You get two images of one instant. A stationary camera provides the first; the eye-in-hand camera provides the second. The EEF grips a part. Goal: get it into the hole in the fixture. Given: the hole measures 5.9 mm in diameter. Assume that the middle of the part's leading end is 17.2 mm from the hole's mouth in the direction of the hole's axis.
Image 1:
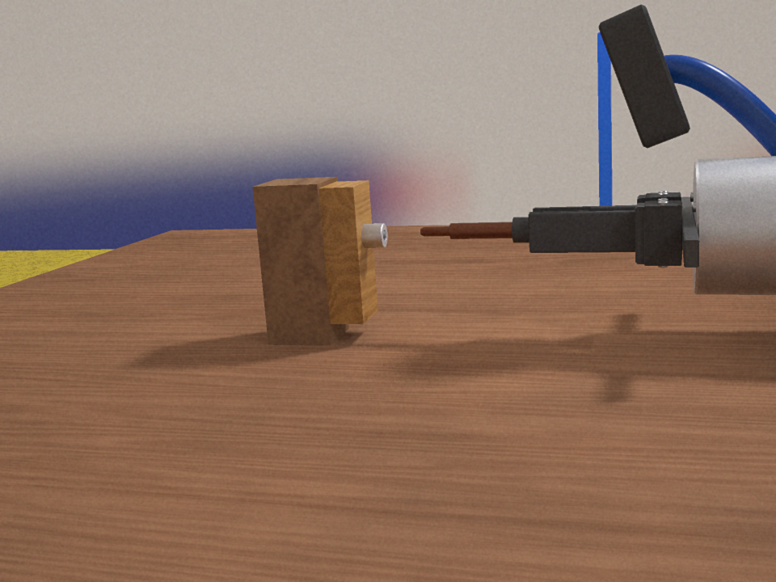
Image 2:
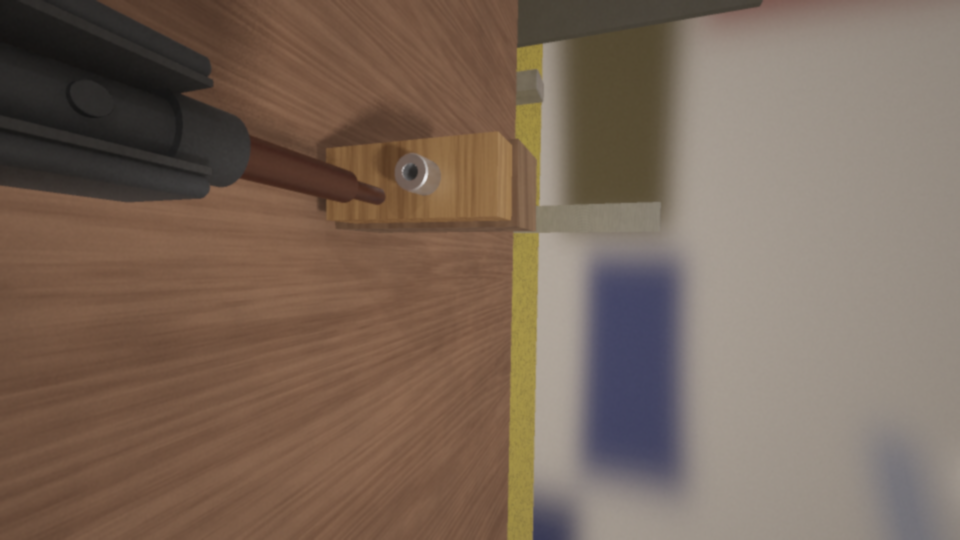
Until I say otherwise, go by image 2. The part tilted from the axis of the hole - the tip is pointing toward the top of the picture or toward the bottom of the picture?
down
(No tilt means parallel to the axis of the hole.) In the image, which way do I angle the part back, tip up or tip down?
Tip up
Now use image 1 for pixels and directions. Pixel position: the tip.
[421, 231]
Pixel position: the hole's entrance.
[384, 235]
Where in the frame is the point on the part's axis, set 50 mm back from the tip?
[514, 230]
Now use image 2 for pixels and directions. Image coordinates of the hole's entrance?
[410, 171]
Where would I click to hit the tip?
[380, 197]
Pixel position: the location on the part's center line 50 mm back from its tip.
[220, 149]
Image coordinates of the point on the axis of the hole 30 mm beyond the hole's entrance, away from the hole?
[353, 149]
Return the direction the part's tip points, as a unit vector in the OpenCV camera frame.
[0.33, 0.00, 0.94]
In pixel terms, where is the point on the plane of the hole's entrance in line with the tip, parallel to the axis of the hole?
[409, 204]
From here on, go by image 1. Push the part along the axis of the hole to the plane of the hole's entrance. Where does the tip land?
[389, 232]
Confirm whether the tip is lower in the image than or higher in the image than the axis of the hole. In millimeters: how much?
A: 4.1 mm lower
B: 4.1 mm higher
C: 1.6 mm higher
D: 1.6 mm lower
C
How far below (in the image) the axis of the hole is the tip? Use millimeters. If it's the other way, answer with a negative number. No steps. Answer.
-1.6
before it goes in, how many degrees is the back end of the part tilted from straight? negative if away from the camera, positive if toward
+2°
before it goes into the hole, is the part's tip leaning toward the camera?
no
